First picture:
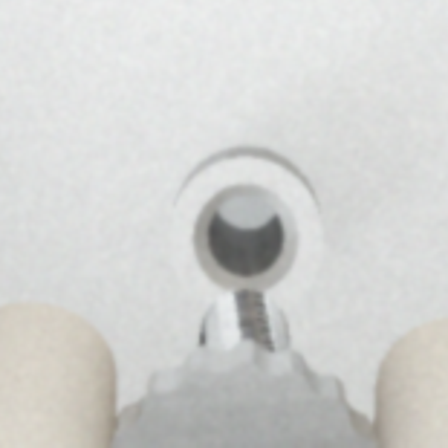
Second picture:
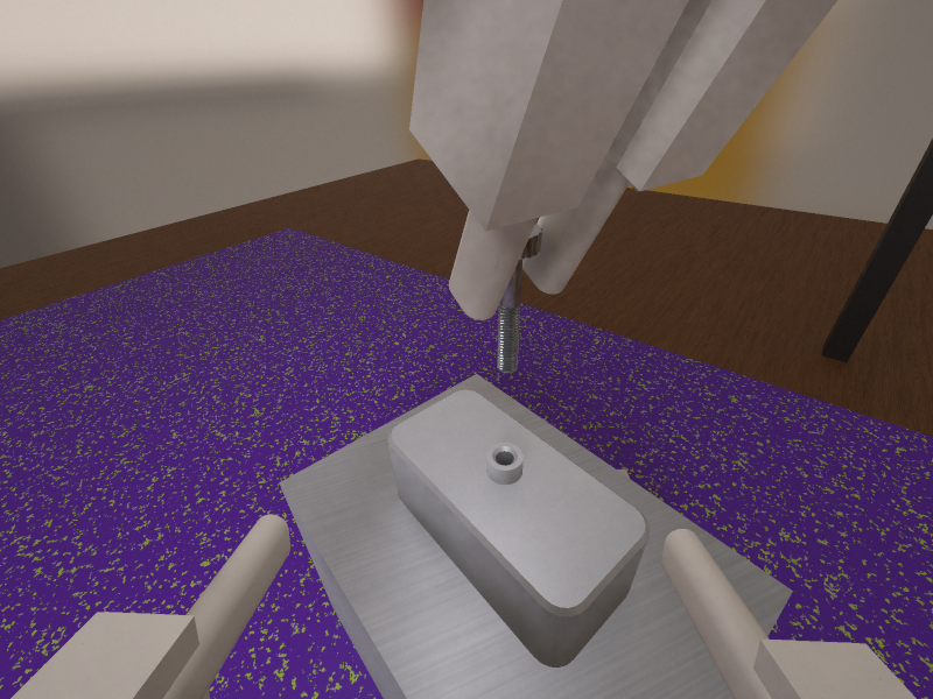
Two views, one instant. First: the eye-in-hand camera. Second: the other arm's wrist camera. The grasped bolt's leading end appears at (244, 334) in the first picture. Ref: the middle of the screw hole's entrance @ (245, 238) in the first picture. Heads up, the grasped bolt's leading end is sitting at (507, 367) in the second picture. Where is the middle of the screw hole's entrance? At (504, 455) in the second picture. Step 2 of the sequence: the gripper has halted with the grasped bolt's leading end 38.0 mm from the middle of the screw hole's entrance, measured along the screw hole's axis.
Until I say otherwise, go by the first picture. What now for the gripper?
It's lined up and straight, so guide it straight in.
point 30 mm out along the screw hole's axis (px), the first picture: (243, 311)
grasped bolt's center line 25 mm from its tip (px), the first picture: (243, 431)
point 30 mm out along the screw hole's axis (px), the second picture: (506, 388)
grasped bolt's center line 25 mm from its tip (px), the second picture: (509, 292)
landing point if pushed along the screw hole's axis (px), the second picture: (505, 455)
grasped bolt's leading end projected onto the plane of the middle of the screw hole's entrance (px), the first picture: (247, 237)
